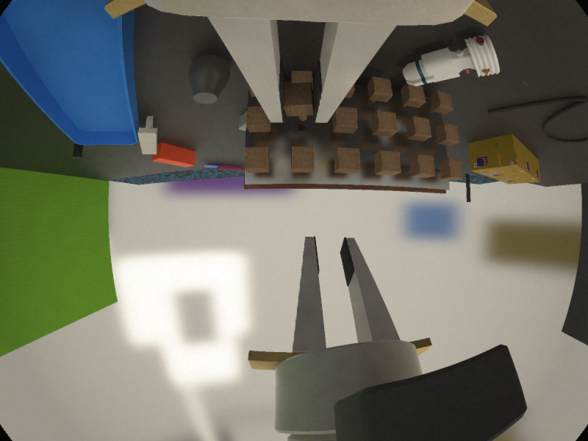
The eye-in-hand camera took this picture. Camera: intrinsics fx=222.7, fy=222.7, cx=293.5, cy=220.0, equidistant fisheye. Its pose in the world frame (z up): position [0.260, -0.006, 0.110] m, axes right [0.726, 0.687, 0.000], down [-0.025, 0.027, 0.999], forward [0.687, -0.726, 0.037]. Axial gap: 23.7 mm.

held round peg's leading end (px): [303, 117]
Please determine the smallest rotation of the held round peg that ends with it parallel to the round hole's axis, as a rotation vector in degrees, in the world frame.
[0, 0, -7]
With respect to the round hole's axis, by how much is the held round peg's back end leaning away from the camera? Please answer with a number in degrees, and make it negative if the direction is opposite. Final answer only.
-1
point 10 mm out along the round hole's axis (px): [301, 122]
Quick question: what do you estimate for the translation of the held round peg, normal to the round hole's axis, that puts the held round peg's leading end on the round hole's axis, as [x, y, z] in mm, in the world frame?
[-0.2, -0.2, -2.4]
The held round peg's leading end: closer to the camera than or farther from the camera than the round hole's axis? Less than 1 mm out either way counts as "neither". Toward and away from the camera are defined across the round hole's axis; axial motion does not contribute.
closer
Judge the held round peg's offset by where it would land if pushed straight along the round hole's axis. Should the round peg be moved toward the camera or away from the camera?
away from the camera
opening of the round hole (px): [301, 127]
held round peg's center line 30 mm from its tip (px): [297, 94]
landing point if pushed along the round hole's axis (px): [301, 130]
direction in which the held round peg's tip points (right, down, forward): [0.12, -0.04, 0.99]
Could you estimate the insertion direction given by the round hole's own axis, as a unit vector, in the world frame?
[0.69, -0.73, 0.00]
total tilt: 7°
